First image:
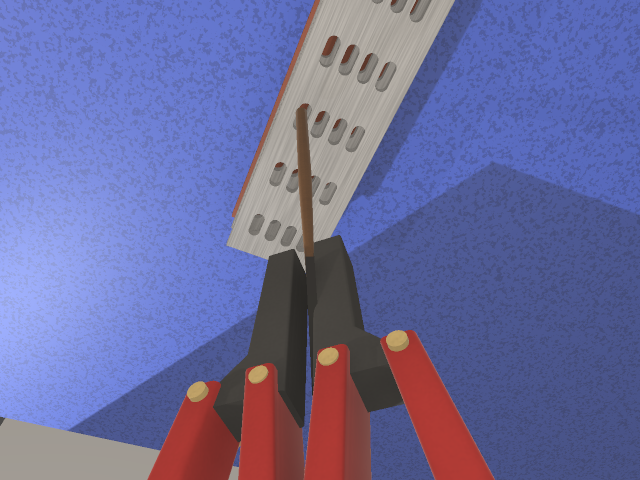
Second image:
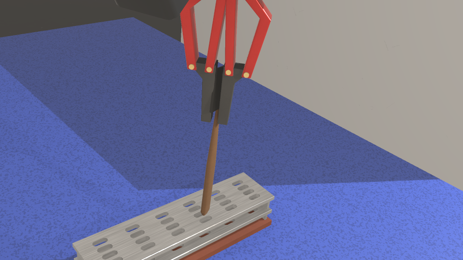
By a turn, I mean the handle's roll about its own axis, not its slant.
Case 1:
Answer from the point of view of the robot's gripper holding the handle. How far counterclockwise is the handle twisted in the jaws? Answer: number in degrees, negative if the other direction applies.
-18

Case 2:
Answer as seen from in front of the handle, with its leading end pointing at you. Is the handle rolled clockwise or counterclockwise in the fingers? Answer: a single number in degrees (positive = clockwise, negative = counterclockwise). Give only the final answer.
-18

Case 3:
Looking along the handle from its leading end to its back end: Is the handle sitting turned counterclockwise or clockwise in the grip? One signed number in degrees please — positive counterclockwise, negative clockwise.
18

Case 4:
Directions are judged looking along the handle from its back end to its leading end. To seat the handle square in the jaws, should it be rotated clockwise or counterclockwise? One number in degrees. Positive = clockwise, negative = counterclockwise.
-18
